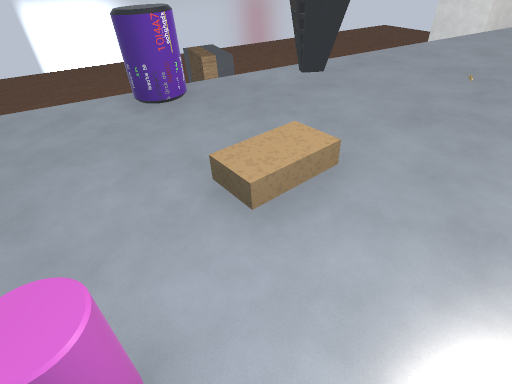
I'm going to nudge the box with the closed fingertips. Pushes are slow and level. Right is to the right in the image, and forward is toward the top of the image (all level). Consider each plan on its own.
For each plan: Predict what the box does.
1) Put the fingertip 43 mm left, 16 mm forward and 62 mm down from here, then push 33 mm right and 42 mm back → It slides, and turns clockwise by about 40° (seen from above).
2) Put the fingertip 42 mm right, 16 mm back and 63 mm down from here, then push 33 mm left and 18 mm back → It slides, and turns clockwise by about 10° (seen from above).
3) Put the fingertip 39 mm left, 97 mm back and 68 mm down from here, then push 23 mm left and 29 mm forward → It slides, and turns clockwise by about 25° (seen from above).
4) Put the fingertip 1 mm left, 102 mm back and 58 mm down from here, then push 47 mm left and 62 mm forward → It slides, and turns clockwise by about 35° (seen from above).
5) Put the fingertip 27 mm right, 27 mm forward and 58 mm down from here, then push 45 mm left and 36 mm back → It slides, and turns counterclockwise by about 10° (seen from above).
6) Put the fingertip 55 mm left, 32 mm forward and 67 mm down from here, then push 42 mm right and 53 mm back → It slides, and turns clockwise by about 35° (seen from above).
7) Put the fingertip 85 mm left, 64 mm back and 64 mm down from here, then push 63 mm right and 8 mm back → It slides, and turns counterclockwise by about 35° (seen from above).
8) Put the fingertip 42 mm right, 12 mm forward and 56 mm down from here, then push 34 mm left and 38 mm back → It slides, and turns clockwise by about 15° (seen from above).
